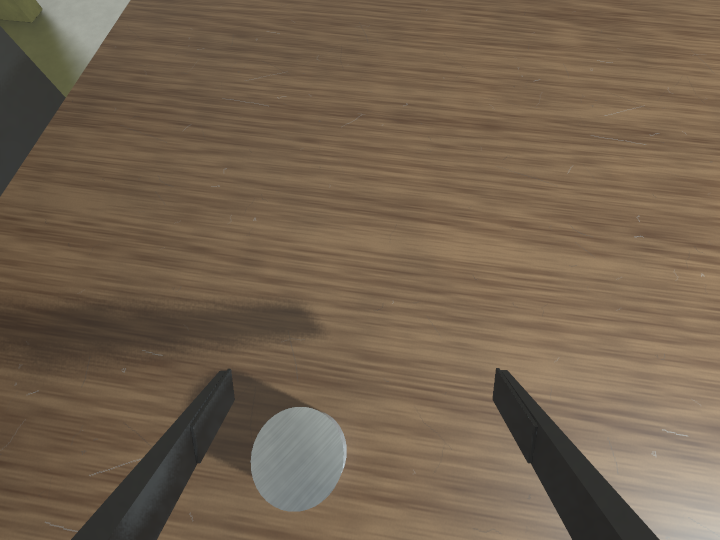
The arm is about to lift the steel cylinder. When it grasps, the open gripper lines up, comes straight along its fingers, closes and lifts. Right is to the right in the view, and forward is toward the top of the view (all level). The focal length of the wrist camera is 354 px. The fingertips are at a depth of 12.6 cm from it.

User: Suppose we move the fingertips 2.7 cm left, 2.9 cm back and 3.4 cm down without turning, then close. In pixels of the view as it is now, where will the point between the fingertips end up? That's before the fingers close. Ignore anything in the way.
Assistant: [299, 464]

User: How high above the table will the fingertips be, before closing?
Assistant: 1.8 cm

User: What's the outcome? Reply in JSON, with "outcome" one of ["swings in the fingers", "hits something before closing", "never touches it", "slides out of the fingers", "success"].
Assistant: {"outcome": "success"}

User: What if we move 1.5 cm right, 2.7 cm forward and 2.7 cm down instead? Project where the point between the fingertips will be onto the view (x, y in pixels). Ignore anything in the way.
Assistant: [396, 328]

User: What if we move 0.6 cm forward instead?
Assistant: [363, 367]

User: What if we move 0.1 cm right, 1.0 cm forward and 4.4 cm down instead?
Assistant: [365, 371]

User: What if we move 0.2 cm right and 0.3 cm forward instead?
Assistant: [369, 375]

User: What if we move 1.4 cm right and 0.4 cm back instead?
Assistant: [401, 396]

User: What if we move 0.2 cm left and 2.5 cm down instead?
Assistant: [357, 390]

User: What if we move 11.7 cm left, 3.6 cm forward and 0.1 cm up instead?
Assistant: [69, 288]
